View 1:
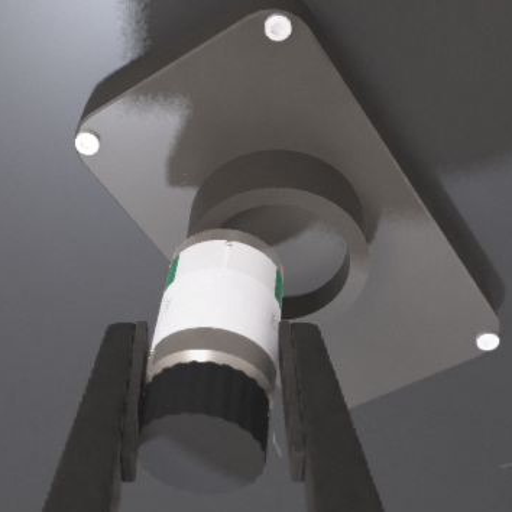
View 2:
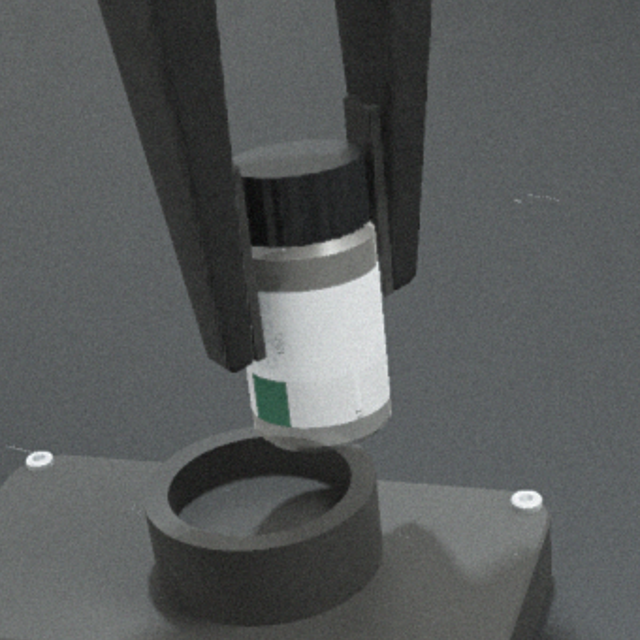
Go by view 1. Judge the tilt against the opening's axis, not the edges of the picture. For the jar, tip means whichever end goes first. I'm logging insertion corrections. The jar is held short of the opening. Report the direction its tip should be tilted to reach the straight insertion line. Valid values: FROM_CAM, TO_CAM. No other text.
FROM_CAM

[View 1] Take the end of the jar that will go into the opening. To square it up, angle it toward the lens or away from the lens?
Away from the lens

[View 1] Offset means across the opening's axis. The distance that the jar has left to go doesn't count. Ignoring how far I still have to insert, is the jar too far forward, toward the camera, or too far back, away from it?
It's too far forward.

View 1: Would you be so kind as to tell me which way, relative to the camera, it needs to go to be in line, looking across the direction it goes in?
Away from the camera

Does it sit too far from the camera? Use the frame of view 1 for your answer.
No.

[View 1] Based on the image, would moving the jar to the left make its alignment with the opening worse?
Yes

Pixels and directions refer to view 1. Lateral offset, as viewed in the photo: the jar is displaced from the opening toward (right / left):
Left

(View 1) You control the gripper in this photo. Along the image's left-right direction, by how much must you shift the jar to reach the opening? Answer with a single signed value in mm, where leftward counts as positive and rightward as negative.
-11.3 mm

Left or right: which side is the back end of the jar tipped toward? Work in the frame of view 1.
Left
